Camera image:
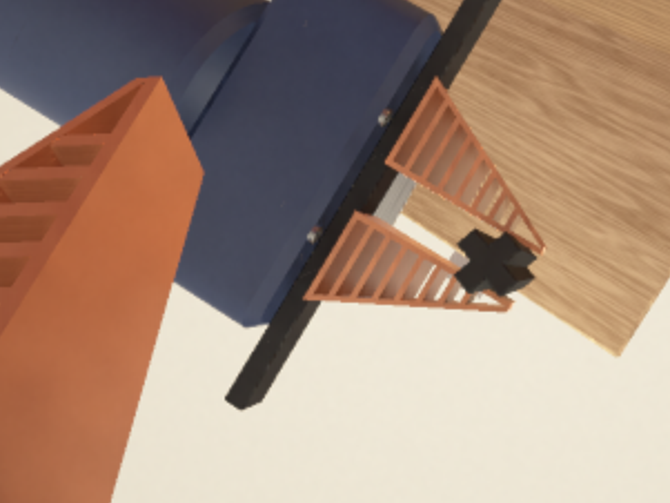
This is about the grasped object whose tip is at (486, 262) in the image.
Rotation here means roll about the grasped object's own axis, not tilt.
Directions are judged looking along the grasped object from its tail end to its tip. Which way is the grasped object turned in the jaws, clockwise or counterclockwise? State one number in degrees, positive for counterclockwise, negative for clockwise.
20
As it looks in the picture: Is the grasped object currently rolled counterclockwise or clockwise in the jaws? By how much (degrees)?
Clockwise, 20°
